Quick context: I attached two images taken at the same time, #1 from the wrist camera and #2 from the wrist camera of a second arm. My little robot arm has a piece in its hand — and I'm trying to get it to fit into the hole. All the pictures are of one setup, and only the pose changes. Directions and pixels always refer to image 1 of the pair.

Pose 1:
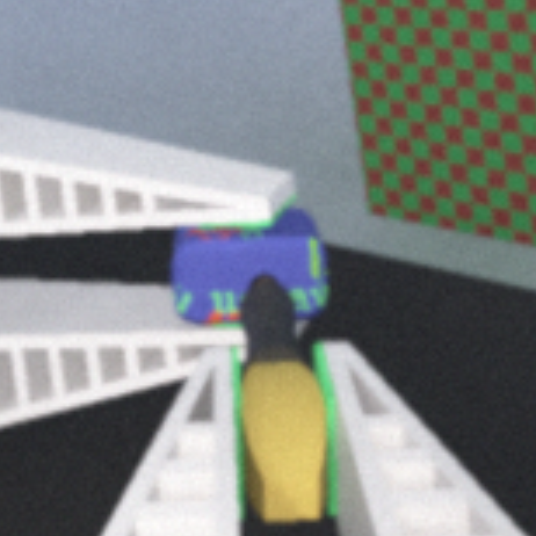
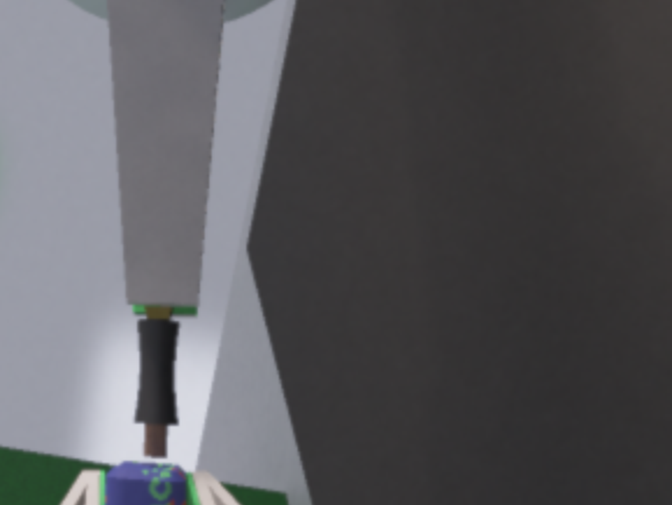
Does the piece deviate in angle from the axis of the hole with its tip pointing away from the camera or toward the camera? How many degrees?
0°
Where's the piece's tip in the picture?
(265, 294)
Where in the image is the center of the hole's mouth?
(264, 290)
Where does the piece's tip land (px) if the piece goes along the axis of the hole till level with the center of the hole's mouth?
(264, 290)

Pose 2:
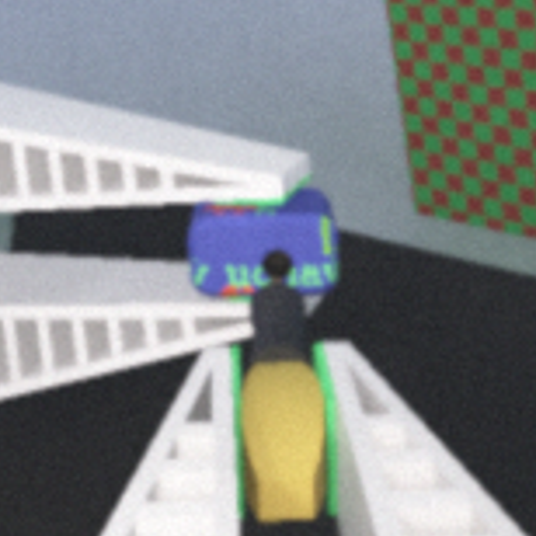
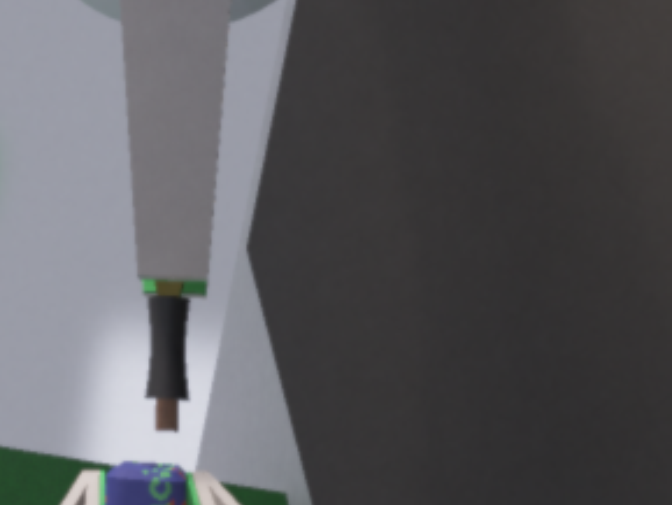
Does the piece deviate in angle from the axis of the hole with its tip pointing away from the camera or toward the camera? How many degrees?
0°
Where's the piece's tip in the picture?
(276, 293)
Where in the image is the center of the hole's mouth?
(277, 265)
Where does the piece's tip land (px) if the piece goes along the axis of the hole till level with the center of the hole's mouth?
(276, 277)

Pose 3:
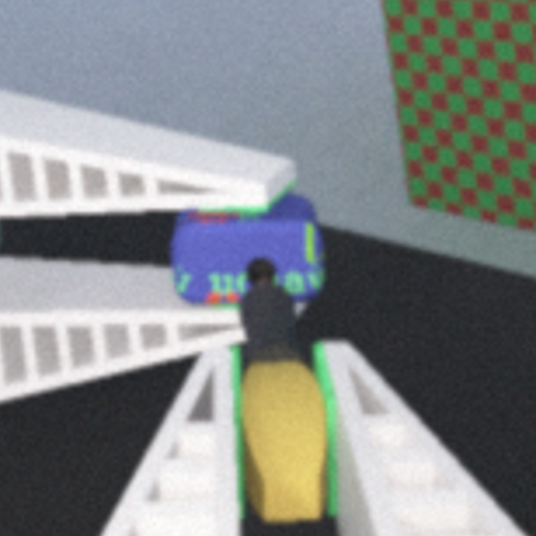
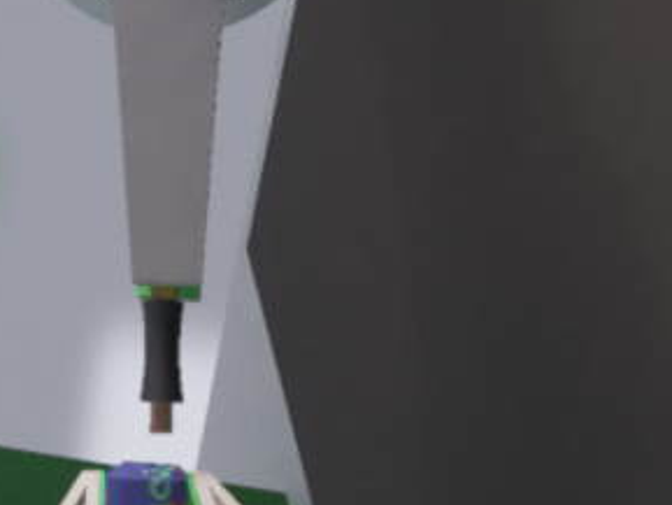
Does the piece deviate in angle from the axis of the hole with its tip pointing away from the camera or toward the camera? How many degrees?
away, 1°
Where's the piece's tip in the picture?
(265, 294)
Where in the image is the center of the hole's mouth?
(261, 272)
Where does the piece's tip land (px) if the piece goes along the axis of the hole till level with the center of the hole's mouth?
(264, 278)
